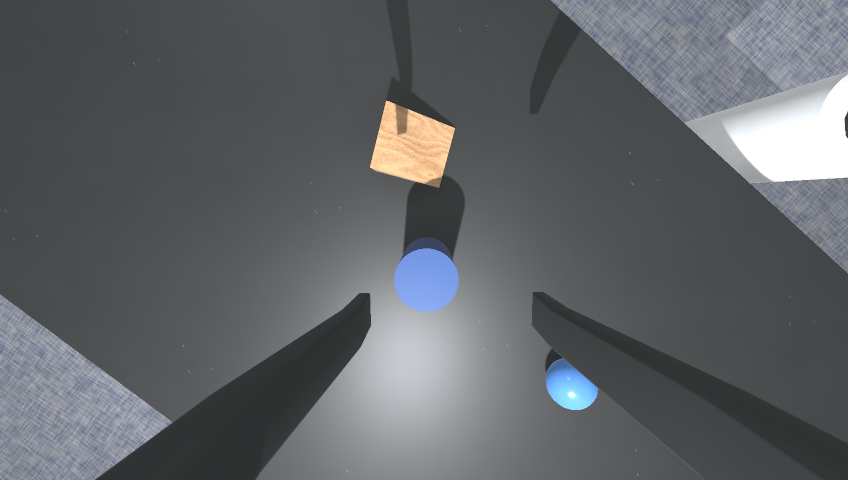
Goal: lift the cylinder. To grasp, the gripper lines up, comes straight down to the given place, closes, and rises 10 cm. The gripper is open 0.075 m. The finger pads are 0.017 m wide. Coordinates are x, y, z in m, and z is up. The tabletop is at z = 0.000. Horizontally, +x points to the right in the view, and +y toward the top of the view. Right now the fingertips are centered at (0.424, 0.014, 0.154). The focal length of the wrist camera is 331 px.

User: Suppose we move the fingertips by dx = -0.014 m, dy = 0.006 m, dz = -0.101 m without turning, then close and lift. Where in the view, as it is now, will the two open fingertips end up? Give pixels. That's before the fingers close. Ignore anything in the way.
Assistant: (375, 260) and (473, 259)

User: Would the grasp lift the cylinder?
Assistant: Yes.

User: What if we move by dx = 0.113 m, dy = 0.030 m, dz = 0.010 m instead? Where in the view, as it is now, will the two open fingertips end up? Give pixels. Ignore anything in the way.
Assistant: (632, 249) and (813, 248)

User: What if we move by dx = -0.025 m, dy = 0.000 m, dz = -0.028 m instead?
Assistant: (333, 293) and (469, 292)
